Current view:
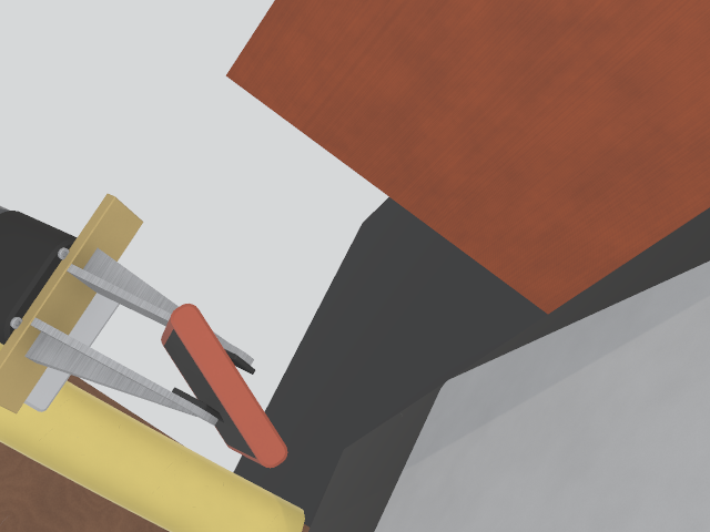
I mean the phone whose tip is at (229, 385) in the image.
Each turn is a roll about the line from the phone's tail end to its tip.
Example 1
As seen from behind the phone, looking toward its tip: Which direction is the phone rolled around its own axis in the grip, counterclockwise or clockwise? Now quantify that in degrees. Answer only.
26 degrees counterclockwise
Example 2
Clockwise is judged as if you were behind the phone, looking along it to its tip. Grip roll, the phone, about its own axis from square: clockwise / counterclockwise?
counterclockwise
